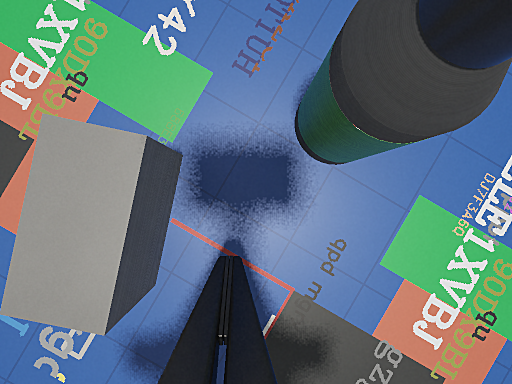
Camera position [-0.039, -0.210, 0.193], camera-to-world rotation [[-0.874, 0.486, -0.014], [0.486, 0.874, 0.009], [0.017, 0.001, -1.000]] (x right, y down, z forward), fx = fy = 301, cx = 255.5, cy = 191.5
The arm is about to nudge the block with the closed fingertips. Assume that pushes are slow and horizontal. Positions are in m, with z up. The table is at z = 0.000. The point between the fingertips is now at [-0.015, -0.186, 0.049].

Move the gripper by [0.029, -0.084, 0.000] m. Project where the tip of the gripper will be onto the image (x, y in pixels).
[90, 135]

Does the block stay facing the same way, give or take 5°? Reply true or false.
false

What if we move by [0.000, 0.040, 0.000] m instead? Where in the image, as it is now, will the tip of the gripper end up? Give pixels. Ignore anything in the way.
[271, 333]

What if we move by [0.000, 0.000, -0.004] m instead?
[229, 258]

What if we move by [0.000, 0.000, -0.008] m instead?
[231, 256]

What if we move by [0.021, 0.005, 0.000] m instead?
[195, 290]

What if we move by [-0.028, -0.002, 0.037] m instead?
[290, 240]
